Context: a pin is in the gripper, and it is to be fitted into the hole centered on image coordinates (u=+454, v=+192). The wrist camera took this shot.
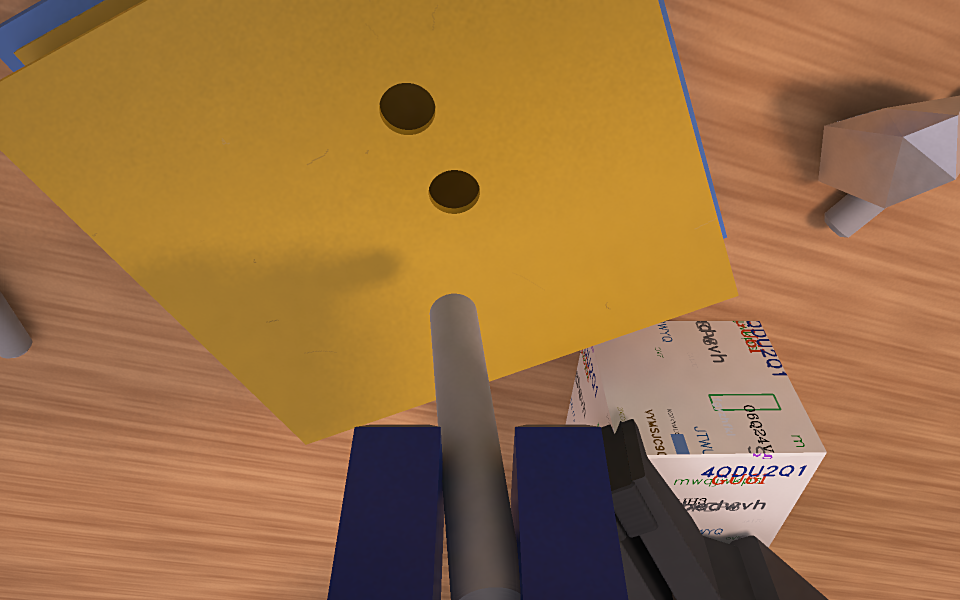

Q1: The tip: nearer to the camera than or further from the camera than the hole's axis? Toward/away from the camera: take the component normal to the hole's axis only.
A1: Further
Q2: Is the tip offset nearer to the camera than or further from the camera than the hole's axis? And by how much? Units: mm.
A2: 12.2 mm further
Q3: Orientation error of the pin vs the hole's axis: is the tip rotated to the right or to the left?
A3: Left
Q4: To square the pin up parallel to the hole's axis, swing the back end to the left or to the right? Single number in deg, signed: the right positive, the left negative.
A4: -3
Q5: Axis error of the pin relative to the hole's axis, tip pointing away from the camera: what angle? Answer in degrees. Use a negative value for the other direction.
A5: 8
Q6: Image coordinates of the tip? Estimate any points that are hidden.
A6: (452, 309)
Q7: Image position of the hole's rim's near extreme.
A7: (453, 170)
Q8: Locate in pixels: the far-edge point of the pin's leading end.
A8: (453, 323)
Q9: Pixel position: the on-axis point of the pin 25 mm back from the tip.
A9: (463, 395)
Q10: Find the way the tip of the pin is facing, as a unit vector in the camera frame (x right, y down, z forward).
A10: [-0.10, -0.55, 0.83]
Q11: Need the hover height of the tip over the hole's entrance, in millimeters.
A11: 22.4
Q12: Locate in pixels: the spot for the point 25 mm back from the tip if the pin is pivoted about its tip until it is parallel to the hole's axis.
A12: (457, 409)
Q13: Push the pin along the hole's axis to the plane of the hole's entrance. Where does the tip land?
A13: (449, 240)
